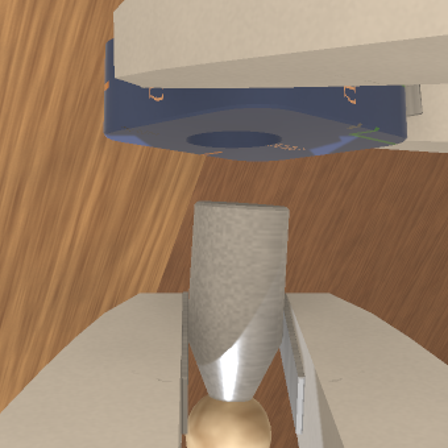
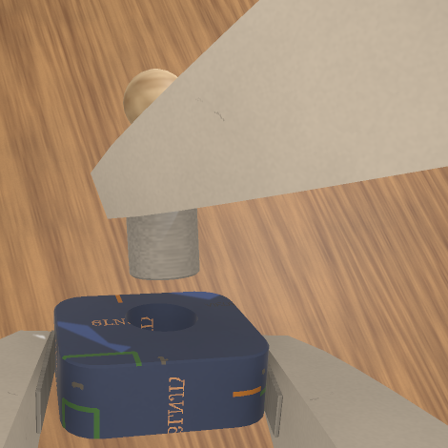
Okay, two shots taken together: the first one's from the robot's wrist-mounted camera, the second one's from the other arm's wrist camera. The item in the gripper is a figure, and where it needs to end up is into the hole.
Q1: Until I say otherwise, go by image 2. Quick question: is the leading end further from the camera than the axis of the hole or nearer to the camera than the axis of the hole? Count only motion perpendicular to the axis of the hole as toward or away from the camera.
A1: nearer
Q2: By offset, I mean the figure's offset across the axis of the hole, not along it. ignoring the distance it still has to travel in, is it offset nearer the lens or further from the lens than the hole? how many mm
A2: nearer the lens, 1.7 mm
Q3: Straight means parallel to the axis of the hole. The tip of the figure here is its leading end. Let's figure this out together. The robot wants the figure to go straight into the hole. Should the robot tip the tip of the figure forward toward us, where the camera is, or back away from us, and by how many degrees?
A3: Back away from us, 7 degrees.
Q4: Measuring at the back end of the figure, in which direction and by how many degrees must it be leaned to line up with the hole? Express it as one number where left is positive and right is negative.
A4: -5°
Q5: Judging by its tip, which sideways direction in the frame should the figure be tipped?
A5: Left
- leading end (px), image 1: (241, 204)
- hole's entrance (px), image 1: (234, 140)
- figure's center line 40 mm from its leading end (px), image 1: (227, 441)
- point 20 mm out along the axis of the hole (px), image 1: (234, 255)
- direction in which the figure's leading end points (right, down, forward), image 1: [0.06, -1.00, 0.05]
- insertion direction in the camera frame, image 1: [0.00, -0.98, 0.18]
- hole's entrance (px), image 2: (161, 316)
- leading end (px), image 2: (164, 273)
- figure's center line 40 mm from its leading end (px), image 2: (155, 96)
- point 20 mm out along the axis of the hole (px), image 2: (163, 234)
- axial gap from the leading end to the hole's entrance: 11.3 mm
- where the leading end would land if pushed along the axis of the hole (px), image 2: (163, 319)
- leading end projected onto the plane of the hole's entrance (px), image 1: (241, 138)
